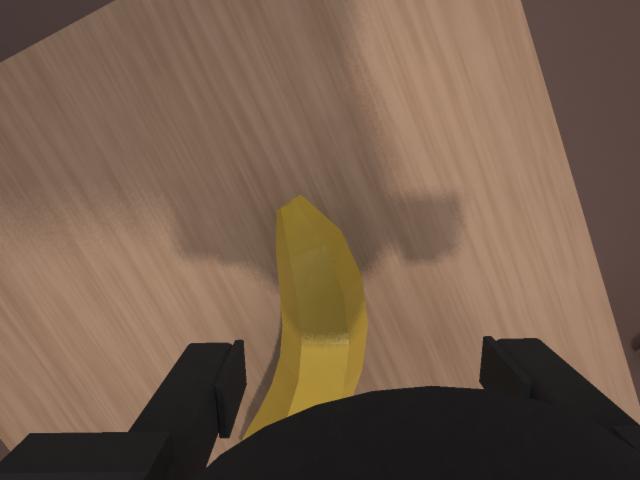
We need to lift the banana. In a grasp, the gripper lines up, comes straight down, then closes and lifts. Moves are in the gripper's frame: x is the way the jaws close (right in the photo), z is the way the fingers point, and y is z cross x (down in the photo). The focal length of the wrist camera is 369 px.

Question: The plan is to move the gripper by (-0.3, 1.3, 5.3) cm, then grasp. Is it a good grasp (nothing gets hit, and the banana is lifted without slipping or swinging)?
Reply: Yes.

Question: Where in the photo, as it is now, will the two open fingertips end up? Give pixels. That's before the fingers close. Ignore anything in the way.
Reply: (265, 319) and (416, 316)

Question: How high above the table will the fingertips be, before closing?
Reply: 1.2 cm

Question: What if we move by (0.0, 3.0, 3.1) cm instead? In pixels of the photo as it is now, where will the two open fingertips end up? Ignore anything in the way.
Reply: (267, 387) and (437, 385)

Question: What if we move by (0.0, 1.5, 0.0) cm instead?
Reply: (249, 410) and (475, 407)
